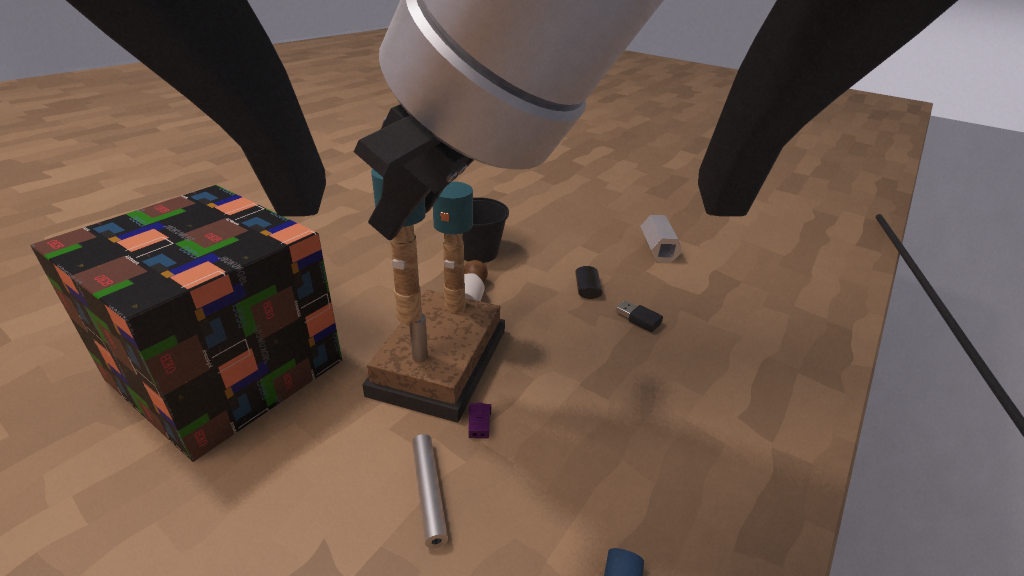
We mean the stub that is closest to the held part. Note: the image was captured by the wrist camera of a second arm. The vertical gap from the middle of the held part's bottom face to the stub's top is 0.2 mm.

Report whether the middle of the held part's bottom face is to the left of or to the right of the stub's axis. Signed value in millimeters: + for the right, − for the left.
-4.0
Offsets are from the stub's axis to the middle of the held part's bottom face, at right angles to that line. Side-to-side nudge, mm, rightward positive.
4.0 mm
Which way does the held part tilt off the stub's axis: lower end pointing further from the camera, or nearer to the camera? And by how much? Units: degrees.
0 deg
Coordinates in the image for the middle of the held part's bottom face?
(409, 315)
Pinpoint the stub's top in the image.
(417, 315)
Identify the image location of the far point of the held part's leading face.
(409, 308)
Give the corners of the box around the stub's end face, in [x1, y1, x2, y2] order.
[411, 312, 422, 319]
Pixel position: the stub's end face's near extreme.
(417, 319)
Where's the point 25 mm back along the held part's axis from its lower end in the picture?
(406, 277)
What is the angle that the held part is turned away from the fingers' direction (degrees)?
32
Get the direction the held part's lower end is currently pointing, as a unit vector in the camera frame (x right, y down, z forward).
[-0.04, 0.82, 0.57]
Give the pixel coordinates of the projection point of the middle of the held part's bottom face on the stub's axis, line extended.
(417, 315)
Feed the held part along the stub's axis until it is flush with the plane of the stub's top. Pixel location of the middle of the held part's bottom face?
(409, 316)
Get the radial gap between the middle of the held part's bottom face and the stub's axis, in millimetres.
4.0
